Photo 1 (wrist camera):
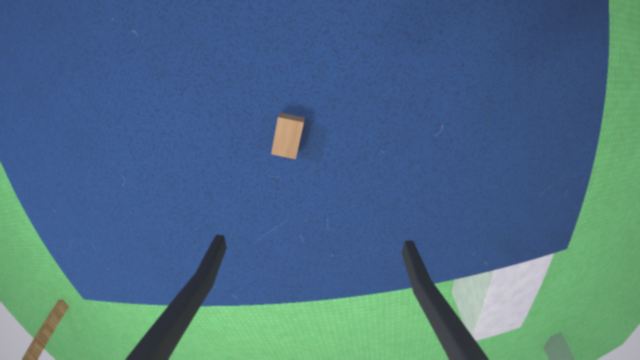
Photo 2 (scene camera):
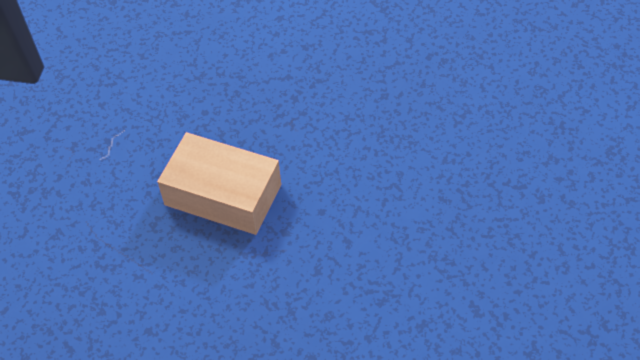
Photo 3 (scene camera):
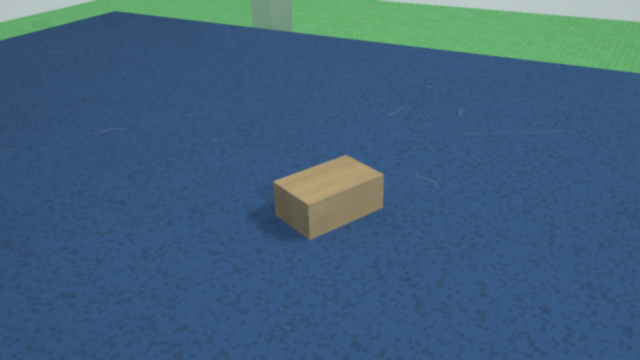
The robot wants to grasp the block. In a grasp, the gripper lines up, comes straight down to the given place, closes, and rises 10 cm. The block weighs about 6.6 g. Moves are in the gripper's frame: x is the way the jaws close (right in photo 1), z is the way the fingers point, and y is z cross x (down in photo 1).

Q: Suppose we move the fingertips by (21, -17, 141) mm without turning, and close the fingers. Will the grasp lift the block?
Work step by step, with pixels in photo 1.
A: Open fingertips: (292, 121) and (392, 125)
Their height above the table: 7 mm
Way in: a finger hits the block at (286, 128).
Answer: No

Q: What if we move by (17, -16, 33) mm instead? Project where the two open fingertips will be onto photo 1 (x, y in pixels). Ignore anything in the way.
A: (266, 182) and (423, 187)

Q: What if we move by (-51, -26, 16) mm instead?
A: (140, 177) and (301, 182)

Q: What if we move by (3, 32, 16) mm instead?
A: (244, 265) and (391, 269)

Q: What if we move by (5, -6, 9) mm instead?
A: (238, 222) and (411, 227)
